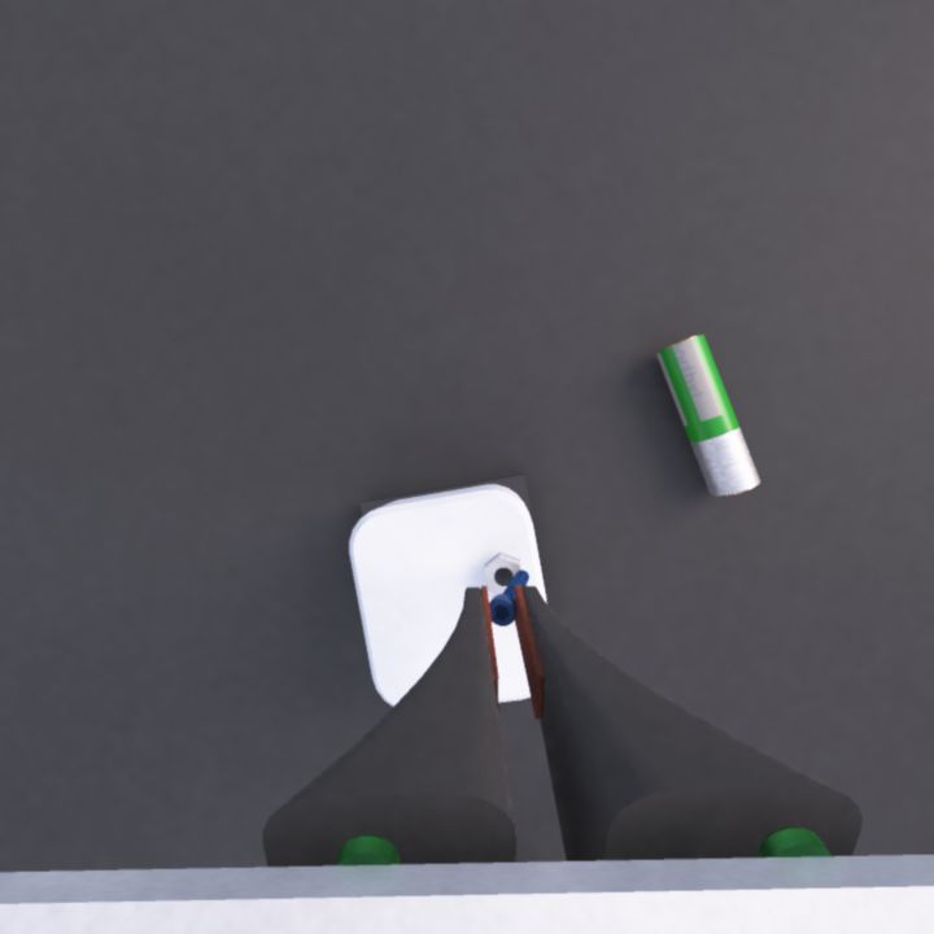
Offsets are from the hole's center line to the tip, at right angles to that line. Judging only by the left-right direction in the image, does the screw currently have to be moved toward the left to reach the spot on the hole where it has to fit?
Yes

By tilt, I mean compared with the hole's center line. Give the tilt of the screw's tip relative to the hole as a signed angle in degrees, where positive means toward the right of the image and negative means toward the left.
+11°

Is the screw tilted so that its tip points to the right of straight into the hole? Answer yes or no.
yes

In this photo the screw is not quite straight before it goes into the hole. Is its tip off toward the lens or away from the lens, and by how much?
Away from the lens, 3°
